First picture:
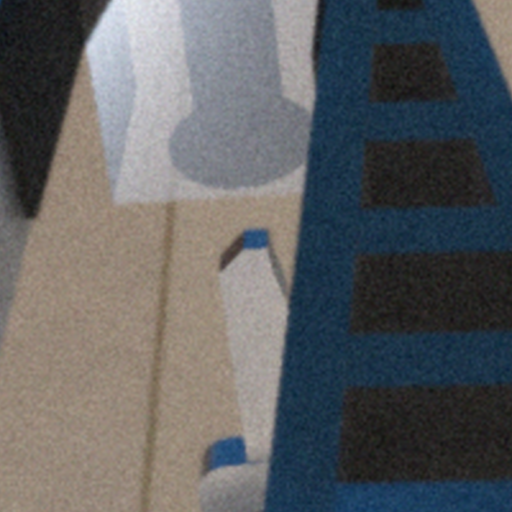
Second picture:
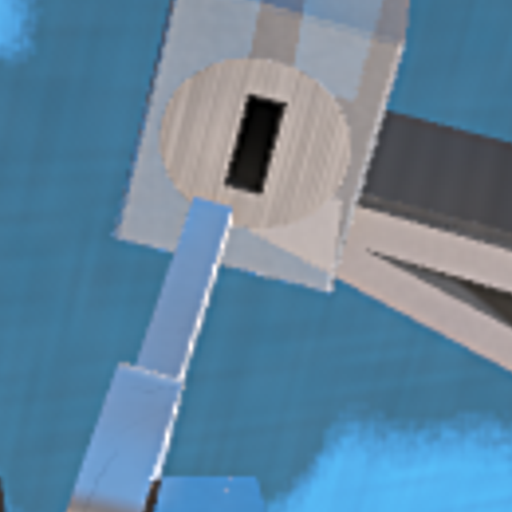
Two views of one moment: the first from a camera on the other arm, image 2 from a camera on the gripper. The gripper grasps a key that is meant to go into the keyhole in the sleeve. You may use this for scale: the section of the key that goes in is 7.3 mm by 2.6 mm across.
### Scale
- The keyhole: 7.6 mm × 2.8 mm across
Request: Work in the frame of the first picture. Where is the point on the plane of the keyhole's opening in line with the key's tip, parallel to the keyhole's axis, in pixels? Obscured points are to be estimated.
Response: [241, 125]
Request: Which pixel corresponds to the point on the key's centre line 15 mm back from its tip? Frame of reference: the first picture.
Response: [270, 348]
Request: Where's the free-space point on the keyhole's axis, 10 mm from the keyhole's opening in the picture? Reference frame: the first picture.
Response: [253, 224]
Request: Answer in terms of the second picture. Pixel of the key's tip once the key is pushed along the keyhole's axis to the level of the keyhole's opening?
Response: [228, 133]
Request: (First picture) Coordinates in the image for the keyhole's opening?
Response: [243, 139]
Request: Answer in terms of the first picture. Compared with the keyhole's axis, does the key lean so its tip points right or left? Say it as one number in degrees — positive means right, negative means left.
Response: -0.4
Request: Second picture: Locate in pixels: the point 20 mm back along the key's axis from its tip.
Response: [156, 386]
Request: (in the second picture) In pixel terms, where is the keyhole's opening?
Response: [255, 144]
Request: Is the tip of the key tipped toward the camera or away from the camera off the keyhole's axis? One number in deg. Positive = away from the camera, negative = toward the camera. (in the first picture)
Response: -3.2
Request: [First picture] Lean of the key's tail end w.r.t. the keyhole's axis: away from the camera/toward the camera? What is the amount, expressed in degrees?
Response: 3.2° away
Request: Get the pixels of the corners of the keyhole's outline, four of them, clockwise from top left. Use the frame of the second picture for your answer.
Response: [247, 92], [287, 102], [262, 195], [223, 185]
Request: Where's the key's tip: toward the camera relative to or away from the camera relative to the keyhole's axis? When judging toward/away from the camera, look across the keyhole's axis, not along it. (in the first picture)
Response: away
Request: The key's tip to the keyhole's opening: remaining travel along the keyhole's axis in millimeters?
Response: 13.5 mm
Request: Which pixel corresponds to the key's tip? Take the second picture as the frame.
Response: [208, 228]
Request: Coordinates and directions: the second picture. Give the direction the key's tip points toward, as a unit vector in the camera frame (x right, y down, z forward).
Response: [0.07, -0.54, 0.84]
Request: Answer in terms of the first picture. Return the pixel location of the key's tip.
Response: [255, 239]
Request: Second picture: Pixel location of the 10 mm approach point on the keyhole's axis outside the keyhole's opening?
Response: [241, 213]
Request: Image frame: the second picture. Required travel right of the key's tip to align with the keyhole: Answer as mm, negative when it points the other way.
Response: 2.0
